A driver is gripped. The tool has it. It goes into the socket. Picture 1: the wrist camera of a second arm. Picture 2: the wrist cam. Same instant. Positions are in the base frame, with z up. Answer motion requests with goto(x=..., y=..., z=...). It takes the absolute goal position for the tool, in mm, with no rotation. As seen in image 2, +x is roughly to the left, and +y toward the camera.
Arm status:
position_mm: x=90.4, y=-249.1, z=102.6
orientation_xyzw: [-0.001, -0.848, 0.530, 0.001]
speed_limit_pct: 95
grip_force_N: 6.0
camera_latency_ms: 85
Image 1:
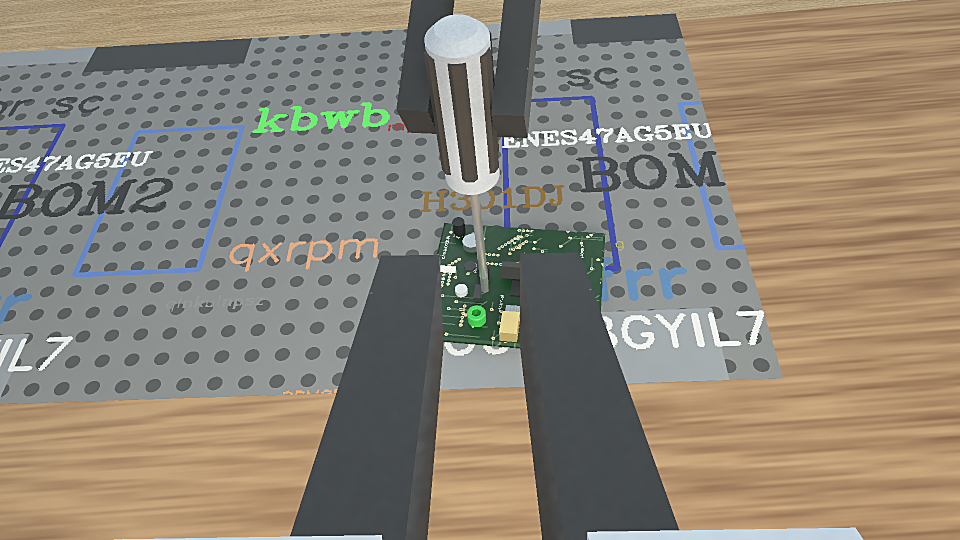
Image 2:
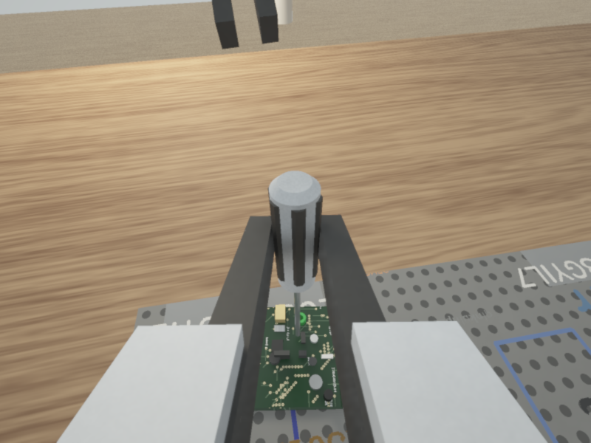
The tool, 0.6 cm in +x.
goto(x=96.4, y=-249.1, z=102.6)
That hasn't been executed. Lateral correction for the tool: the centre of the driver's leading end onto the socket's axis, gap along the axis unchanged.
goto(x=88.3, y=-260.6, z=102.6)
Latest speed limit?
95%
